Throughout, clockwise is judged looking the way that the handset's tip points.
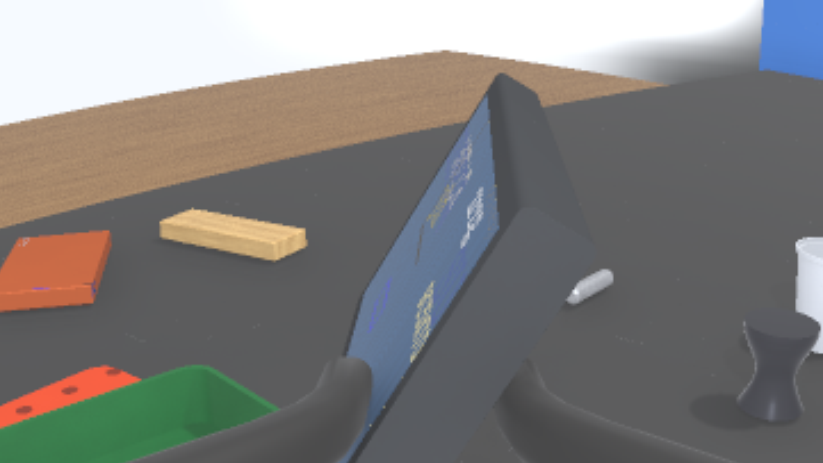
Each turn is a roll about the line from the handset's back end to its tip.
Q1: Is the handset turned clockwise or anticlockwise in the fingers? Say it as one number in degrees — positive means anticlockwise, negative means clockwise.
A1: -31
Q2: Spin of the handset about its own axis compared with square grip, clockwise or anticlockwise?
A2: Clockwise
